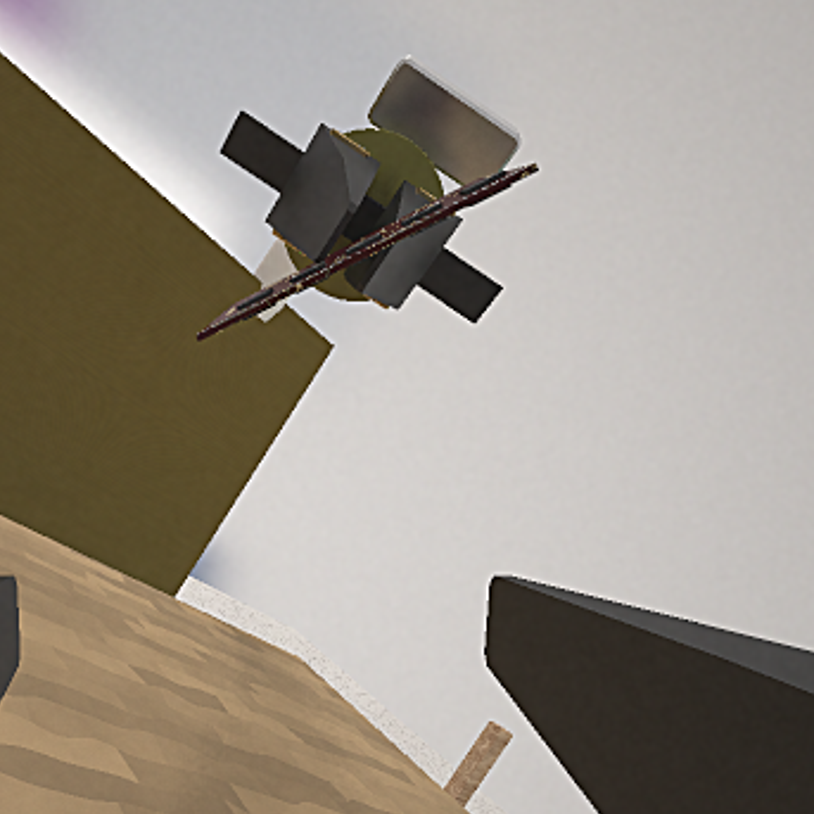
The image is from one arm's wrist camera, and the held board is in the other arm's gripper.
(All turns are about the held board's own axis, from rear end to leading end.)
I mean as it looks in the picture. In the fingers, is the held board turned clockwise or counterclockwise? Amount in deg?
clockwise, 32°
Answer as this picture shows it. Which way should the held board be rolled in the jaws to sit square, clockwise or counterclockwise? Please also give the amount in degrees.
counterclockwise, 32°
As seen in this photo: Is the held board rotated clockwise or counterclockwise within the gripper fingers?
clockwise
